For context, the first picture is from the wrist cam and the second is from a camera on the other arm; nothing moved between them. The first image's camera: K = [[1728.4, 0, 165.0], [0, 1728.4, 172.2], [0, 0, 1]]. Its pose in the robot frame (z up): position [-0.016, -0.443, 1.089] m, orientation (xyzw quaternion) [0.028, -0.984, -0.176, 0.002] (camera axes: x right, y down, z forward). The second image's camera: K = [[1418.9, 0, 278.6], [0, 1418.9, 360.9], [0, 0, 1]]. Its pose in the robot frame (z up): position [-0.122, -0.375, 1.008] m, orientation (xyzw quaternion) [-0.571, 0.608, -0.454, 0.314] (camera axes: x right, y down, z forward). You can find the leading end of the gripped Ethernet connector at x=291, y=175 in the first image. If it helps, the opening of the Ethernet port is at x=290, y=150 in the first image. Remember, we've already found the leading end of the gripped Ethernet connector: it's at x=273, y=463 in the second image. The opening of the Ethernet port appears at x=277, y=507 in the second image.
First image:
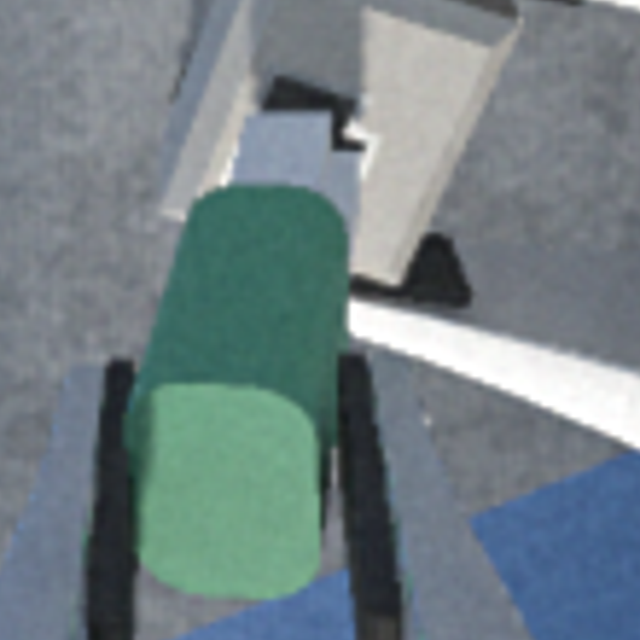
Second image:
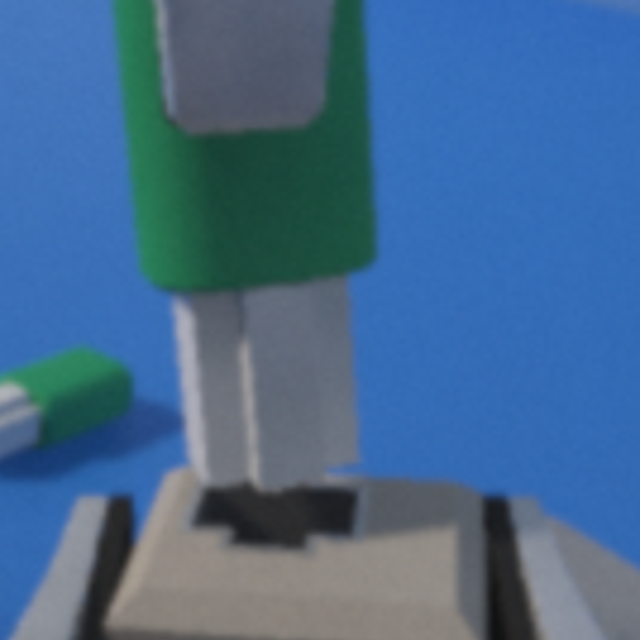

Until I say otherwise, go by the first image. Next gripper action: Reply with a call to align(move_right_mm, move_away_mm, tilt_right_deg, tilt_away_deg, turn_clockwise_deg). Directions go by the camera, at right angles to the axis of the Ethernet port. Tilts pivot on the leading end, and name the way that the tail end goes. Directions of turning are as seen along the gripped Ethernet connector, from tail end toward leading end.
align(0.1, -0.3, 9, -1, 23)
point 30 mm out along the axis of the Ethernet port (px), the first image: x=310, y=358
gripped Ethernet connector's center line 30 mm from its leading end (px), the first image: x=242, y=406
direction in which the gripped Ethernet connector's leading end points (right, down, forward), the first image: [0.17, -0.50, 0.85]
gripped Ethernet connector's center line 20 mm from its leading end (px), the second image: x=253, y=202
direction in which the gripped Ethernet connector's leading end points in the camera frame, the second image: [0.07, 0.96, 0.28]
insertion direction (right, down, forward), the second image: [0.00, 0.91, 0.41]
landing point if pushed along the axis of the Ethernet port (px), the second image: x=273, y=507
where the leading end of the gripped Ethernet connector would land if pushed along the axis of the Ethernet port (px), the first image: x=289, y=153
